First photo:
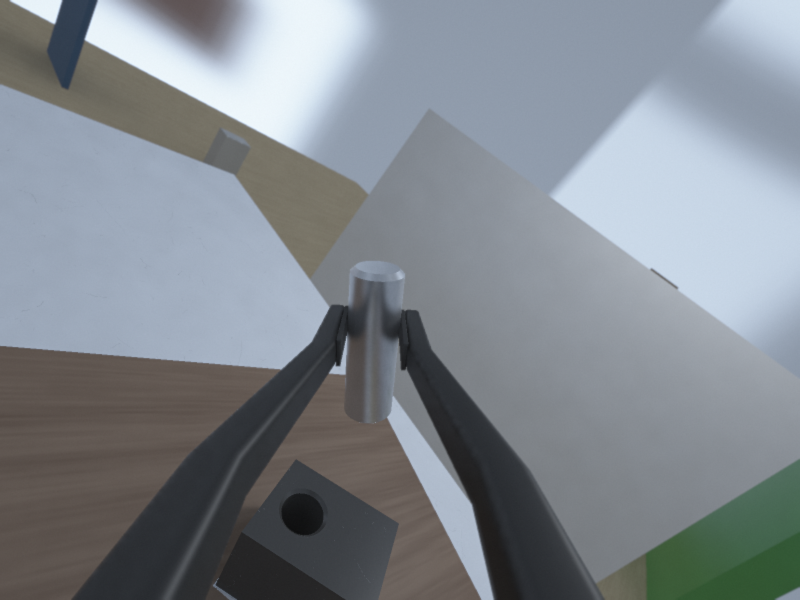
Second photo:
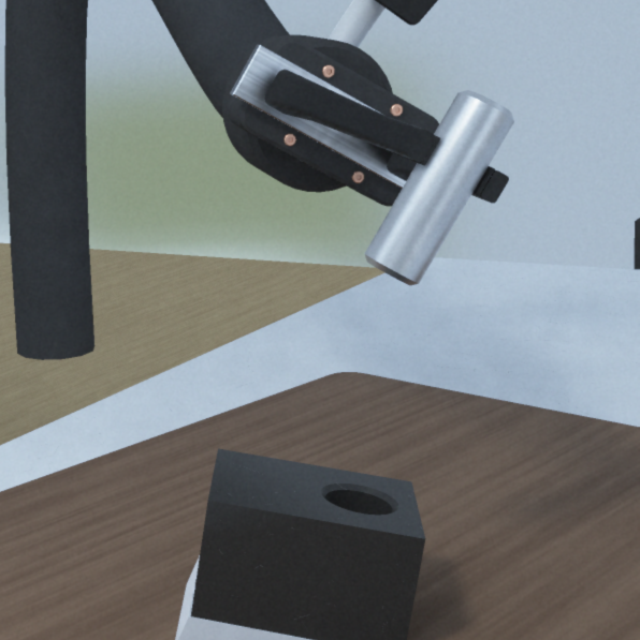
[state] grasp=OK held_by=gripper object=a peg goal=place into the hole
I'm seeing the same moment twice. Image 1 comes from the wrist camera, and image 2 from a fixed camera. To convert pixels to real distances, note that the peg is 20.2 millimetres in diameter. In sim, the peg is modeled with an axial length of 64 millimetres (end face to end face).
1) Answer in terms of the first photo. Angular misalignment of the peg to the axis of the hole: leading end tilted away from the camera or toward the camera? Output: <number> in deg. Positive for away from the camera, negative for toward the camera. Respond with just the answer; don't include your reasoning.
6

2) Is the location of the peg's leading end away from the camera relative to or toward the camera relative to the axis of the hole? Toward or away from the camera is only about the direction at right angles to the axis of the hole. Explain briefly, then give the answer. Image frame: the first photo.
The first photo: leading end at (367, 410), hole at (304, 511)
The second photo: leading end at (388, 273), hole at (359, 498)
Let g be the gap along the axis, d the offset away from the first photo's camera, and s the offset to the right in the first photo
s ≈ 2.5 mm
In the first photo it looks 43.1 mm out along the axis: 0.63 g + 0.77 d - 0.01 s = 43.1
In the second photo it looks 74.1 mm out along the axis: 0.94 g - 0.35 d - 0.04 s = 74.1
Solving: g = 76.5 mm, d = -6.6 mm
Answer: toward

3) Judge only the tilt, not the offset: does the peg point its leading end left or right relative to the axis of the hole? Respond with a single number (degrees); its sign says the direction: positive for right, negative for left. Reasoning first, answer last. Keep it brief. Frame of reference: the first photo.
Leading end at (367, 410)
50 mm back along its center line: (375, 303)
If it were straight, that would be at (422, 315)
The difference has a component of 46.5 px left
At about 2.62 px/mm, that's 46.5 / 2.62 = 17.7 mm
Its tail end leans asin(17.7 / 50) = 21° that way, so its leading end points right
Answer: 21
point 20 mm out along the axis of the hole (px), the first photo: (319, 484)
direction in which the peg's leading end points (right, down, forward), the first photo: [-0.09, 0.92, 0.37]
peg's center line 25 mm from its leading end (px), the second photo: (427, 207)
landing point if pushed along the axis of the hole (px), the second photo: (351, 489)
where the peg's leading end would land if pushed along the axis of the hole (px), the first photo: (302, 524)

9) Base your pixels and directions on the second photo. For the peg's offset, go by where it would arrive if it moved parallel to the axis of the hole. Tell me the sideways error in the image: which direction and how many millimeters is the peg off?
Left, 3.3 mm
